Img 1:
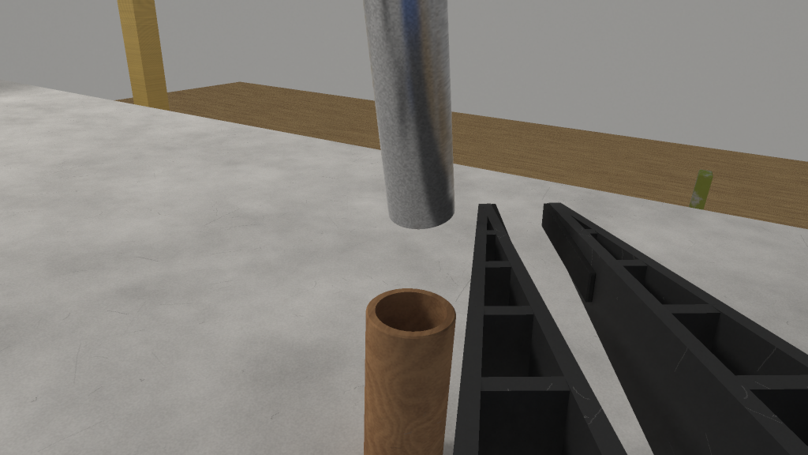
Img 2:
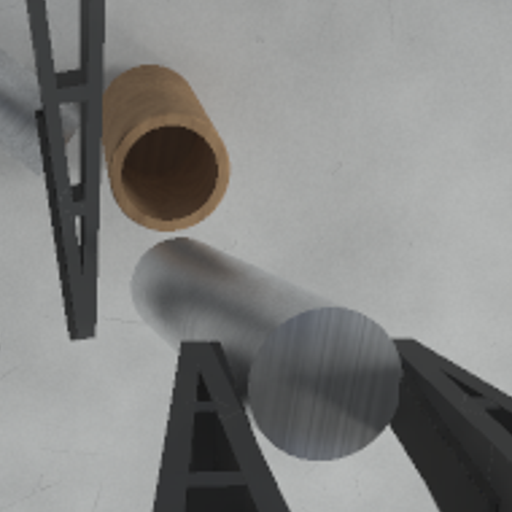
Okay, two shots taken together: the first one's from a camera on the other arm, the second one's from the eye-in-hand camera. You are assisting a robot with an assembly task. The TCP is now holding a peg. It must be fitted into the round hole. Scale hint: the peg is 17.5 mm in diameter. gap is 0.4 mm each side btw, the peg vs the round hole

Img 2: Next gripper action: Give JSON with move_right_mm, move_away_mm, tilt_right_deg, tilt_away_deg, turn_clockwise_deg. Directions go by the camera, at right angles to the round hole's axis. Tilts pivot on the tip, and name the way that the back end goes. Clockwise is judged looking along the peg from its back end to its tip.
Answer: {"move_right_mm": 4.6, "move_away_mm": -14.2, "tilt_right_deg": -9, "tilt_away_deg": 9, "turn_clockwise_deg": 0}
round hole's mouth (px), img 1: (411, 310)
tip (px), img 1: (421, 210)
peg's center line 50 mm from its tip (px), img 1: (405, 7)
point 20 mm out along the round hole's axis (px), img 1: (415, 238)
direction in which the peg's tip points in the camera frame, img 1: [0.08, 0.82, 0.56]
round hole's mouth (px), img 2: (169, 173)
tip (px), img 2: (179, 286)
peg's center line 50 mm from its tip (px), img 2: (253, 336)
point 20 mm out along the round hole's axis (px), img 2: (180, 202)
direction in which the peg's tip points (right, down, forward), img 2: [-0.08, -0.22, 0.97]
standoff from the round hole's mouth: 21.4 mm
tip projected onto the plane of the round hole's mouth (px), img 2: (168, 249)
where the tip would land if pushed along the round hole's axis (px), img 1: (417, 281)
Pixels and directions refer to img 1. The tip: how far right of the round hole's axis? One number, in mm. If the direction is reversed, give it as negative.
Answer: 1.2
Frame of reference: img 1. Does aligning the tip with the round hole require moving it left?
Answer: yes
